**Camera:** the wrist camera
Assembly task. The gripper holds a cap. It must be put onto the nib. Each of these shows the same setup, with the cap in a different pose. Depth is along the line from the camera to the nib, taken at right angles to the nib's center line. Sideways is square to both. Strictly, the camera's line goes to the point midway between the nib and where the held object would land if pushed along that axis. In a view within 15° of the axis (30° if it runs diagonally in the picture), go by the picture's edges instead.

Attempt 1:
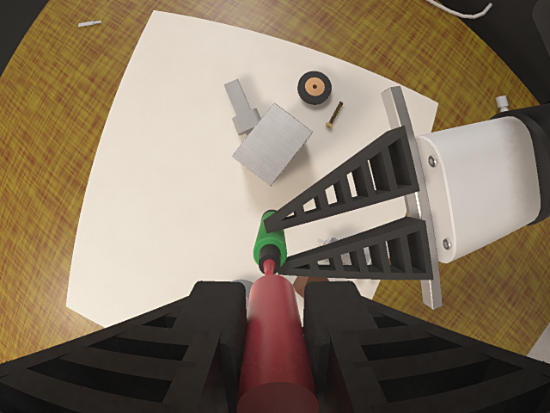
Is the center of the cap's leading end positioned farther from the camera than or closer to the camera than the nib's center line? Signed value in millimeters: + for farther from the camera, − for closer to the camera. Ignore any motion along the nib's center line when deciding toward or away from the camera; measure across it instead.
-1
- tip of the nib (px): [268, 274]
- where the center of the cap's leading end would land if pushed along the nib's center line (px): [272, 271]
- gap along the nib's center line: 17 mm

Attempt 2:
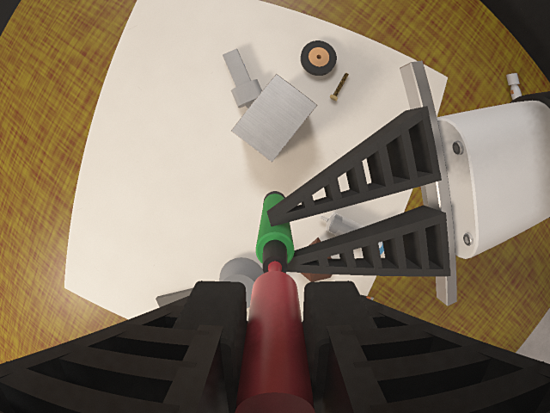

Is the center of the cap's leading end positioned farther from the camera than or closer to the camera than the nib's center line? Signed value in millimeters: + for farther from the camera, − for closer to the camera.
0
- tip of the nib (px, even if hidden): [274, 281]
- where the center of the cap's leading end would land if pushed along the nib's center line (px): [274, 281]
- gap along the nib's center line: 5 mm

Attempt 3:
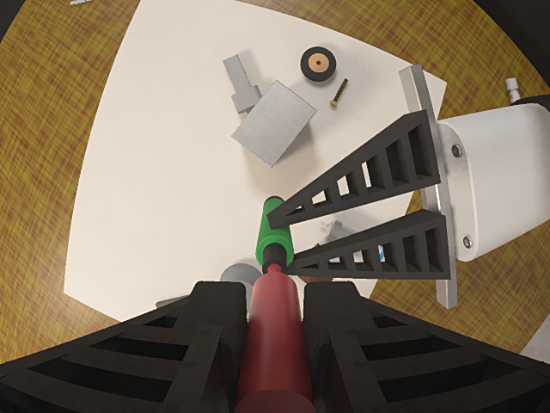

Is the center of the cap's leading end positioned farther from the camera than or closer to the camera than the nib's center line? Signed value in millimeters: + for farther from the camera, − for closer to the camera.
0
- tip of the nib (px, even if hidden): [274, 283]
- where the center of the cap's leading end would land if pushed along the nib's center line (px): [275, 283]
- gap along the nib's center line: 5 mm

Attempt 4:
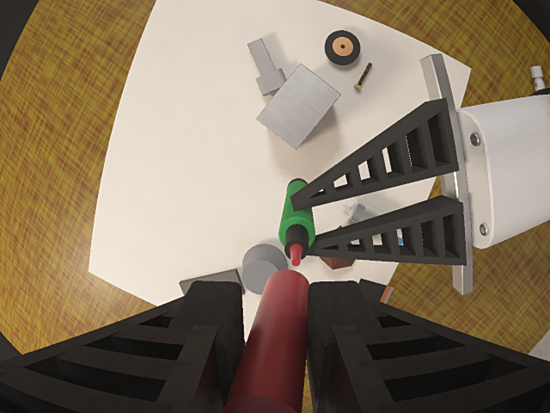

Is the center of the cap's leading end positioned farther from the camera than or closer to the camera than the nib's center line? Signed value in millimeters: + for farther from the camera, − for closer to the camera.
+2
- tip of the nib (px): [295, 262]
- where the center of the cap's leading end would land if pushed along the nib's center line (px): [289, 268]
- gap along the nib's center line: 11 mm

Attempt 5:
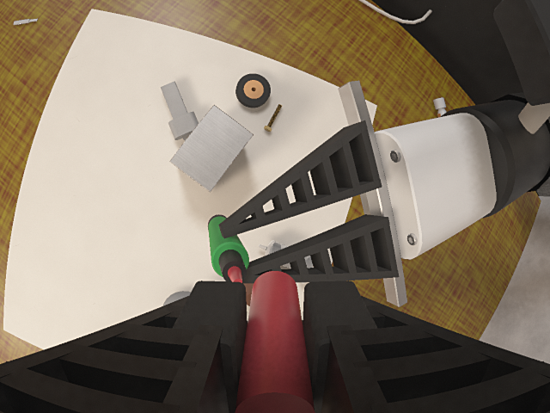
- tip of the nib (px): [238, 282]
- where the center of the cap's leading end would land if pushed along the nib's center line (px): [268, 280]
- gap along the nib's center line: 7 mm

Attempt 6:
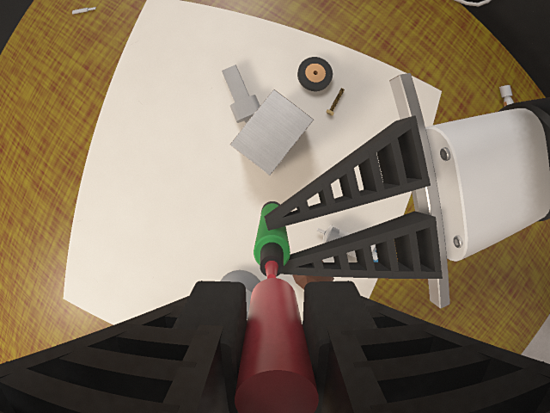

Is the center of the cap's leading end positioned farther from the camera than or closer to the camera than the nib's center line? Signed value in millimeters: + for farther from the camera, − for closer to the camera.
+1
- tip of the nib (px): [271, 277]
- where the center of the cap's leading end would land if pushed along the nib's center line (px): [273, 282]
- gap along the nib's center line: 10 mm
